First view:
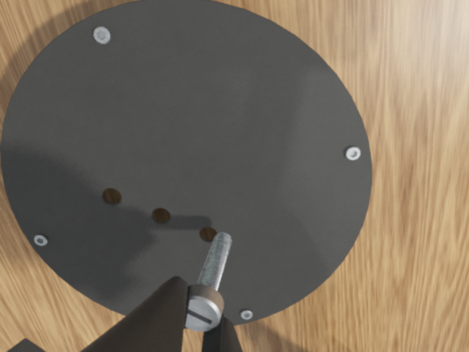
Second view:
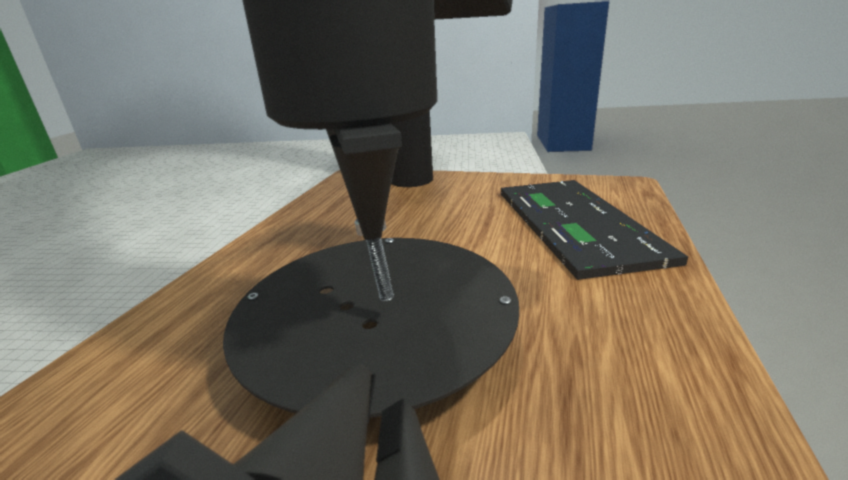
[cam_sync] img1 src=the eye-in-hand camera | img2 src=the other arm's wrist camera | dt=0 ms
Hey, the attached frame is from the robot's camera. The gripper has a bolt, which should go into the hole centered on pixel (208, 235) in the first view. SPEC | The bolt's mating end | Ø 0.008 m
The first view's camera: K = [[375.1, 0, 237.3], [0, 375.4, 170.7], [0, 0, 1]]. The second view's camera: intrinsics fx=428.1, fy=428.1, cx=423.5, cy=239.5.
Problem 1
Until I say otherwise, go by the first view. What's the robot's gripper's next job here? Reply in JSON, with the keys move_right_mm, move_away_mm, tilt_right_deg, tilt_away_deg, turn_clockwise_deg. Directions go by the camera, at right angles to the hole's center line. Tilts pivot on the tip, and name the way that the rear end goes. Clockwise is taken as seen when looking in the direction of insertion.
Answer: {"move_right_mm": -7.2, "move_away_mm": 8.4, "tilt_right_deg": 8, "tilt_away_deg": 2, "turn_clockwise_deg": 0}
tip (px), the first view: [223, 239]
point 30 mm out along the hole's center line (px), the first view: [201, 277]
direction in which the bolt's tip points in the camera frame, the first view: [0.15, -0.39, 0.91]
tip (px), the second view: [386, 297]
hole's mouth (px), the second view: [369, 323]
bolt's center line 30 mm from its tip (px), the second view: [375, 246]
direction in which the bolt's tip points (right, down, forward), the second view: [0.17, 0.92, 0.35]
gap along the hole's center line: 13.7 mm
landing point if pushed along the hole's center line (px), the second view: [389, 318]
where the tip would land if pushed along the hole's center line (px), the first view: [224, 222]

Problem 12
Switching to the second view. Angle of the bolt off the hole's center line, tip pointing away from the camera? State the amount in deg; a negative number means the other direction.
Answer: -7

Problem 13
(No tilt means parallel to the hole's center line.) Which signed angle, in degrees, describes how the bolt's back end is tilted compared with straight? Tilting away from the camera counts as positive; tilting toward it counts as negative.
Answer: +7°
